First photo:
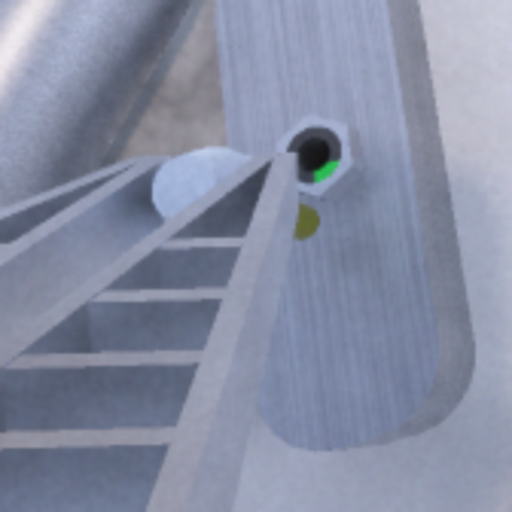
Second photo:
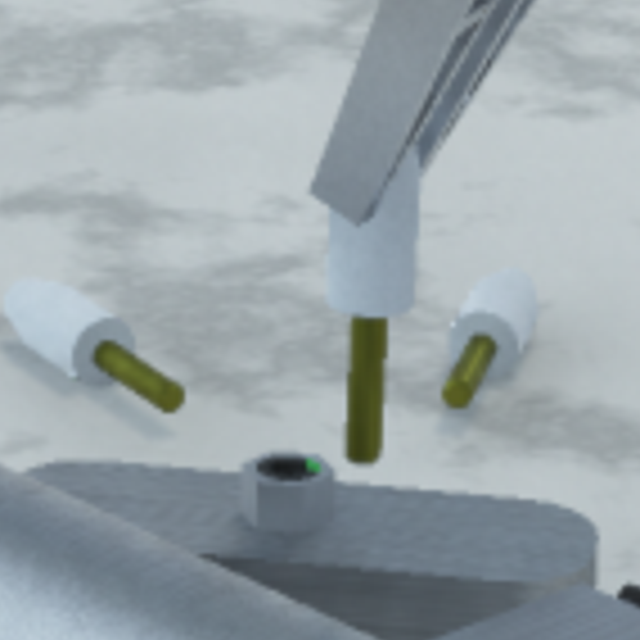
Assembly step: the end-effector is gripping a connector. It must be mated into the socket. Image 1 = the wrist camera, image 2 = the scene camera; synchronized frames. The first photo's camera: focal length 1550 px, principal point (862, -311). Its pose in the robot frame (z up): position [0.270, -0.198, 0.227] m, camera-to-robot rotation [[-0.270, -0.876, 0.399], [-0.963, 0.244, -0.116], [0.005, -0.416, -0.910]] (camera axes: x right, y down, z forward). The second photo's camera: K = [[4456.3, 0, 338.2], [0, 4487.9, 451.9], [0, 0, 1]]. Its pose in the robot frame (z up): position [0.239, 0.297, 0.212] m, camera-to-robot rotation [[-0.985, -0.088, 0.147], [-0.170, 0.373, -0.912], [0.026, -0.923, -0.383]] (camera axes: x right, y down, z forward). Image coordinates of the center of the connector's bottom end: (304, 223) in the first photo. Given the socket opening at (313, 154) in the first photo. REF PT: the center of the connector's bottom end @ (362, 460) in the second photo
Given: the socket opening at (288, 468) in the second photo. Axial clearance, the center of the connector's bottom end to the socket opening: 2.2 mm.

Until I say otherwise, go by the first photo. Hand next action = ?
Move the connector 7.6 mm toward the top of the picture and 3.5 mm to the far side. Then push it straight in.
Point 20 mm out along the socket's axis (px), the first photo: (257, 129)
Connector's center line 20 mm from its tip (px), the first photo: (249, 206)
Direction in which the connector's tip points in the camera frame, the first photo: [-0.02, 0.41, 0.91]
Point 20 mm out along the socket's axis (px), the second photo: (292, 293)
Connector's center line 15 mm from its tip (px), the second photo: (369, 328)
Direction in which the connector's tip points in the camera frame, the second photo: [-0.04, 0.93, 0.37]
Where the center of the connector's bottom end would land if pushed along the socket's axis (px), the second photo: (362, 480)
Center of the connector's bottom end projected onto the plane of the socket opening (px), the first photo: (310, 225)

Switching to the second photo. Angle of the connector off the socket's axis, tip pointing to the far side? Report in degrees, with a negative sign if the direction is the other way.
-1

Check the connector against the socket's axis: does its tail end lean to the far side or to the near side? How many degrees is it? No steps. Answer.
1 degree to the far side
